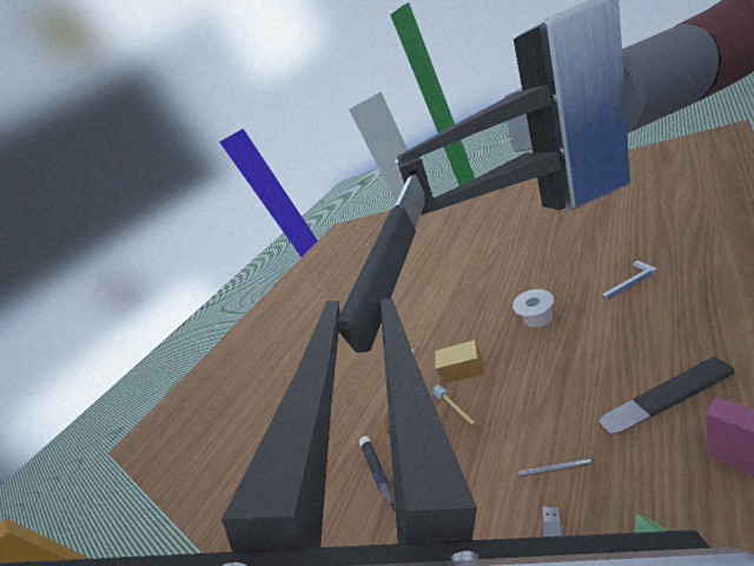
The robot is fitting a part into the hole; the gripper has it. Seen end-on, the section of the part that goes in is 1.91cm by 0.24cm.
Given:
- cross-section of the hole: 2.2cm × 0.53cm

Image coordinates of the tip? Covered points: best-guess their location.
(419, 184)
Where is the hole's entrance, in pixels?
(418, 187)
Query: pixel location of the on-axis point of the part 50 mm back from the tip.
(397, 234)
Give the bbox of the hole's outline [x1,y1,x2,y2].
[408, 168, 427, 205]
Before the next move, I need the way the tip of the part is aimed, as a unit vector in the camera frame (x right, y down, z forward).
[0.30, -0.70, 0.65]
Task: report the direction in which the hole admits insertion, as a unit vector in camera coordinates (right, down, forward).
[-0.03, -0.42, 0.91]
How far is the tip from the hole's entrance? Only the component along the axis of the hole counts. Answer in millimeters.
Hard to tell when looking along the axis: about 0 to 23 mm. A side view would settle it.
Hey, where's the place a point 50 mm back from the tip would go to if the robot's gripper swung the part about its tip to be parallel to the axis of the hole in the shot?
(434, 202)
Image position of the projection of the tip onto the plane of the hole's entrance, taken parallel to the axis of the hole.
(417, 182)
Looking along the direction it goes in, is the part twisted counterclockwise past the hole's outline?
Yes.
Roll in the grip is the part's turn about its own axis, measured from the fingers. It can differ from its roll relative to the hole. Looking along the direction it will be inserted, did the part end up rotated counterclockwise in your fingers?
Yes
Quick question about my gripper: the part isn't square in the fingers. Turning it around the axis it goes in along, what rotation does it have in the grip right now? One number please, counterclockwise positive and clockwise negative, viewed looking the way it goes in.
28°
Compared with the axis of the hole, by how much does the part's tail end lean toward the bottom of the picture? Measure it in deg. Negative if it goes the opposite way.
+21
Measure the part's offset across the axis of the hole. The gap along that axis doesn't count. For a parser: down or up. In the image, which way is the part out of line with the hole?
up
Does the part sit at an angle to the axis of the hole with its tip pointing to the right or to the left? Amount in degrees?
Right, 19 deg
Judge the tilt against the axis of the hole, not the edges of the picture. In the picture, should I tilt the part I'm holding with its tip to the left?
Yes
